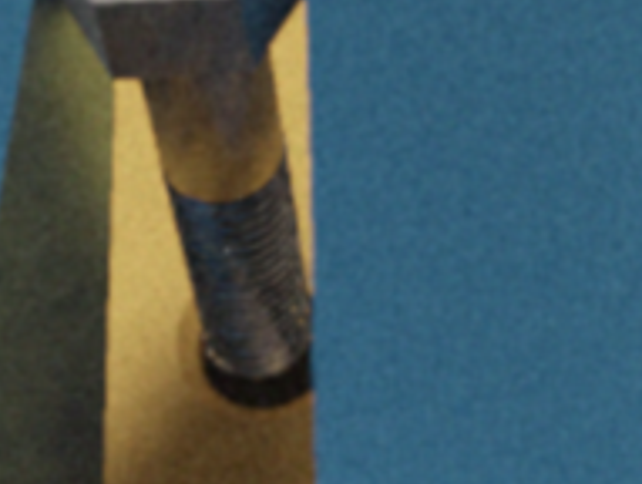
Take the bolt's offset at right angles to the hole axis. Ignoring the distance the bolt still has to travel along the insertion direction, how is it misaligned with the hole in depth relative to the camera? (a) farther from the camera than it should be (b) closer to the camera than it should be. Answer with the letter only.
b
